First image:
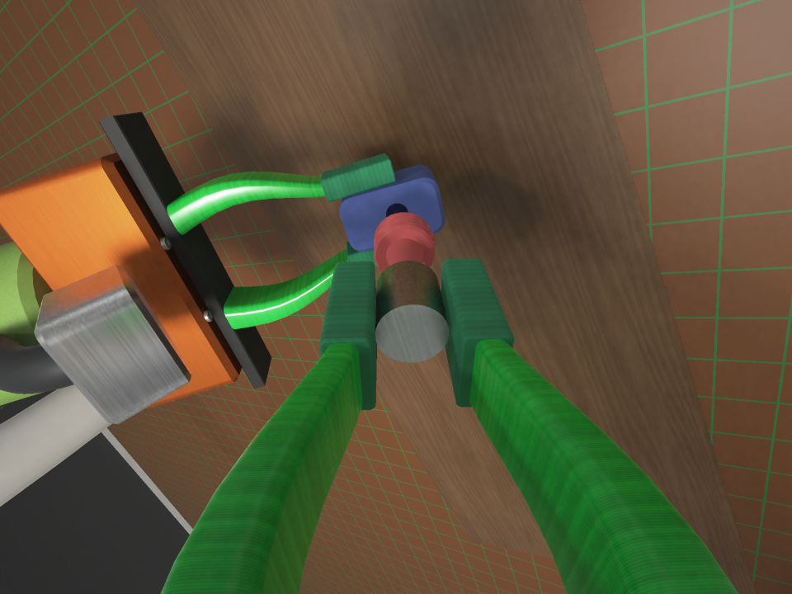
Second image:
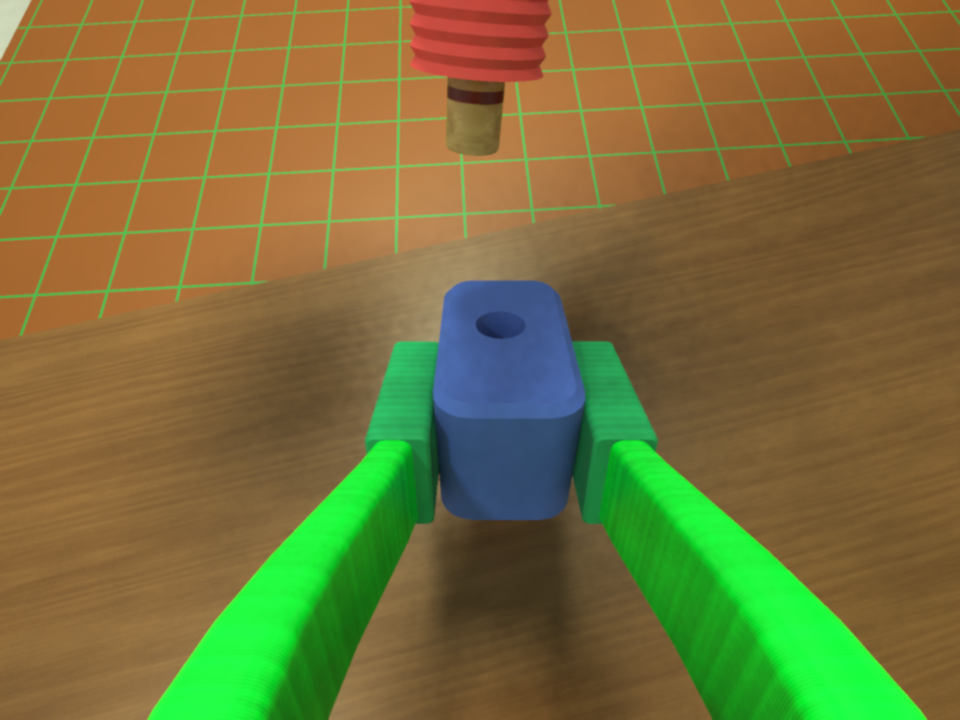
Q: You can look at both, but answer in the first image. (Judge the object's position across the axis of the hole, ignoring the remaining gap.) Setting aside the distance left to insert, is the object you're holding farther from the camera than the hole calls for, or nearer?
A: Nearer
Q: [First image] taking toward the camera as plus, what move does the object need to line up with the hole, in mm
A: -5.2 mm
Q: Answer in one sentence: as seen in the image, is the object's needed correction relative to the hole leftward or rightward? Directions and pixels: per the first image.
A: Its needed correction is leftward.
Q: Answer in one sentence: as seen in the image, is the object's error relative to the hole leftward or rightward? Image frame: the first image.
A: Its error is rightward.
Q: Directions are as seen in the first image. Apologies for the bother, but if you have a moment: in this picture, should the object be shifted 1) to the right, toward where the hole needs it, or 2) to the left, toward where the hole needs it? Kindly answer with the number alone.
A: 2
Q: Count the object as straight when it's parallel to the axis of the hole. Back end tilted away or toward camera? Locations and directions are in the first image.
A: away
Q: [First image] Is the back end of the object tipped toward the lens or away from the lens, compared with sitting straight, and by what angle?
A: Away from the lens, 4°
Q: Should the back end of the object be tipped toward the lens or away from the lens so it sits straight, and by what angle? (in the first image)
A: Toward the lens, 4°
